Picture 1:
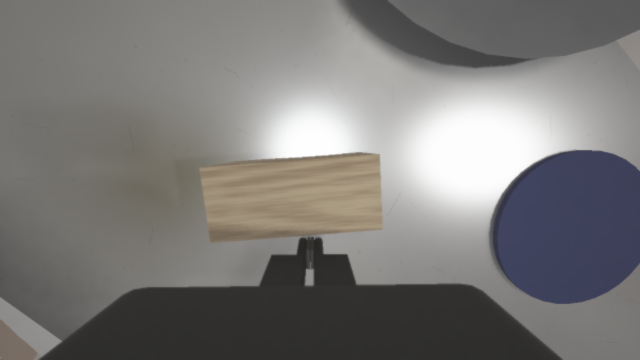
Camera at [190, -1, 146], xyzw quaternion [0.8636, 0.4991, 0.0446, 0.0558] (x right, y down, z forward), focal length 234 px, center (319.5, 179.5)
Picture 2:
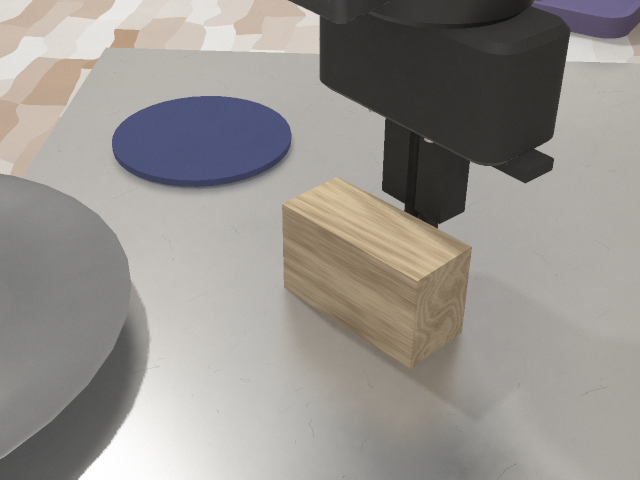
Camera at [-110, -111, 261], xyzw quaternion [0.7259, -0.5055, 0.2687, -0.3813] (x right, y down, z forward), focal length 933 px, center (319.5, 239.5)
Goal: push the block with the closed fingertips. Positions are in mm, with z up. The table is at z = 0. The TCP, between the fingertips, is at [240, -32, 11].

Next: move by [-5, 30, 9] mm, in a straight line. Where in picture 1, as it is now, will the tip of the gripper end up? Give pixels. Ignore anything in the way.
[352, 218]

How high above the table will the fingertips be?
20 mm

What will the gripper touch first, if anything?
The block

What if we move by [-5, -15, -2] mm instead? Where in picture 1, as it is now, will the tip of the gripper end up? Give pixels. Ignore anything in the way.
[285, 249]

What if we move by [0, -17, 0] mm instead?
[286, 258]

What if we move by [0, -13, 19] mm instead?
[287, 271]
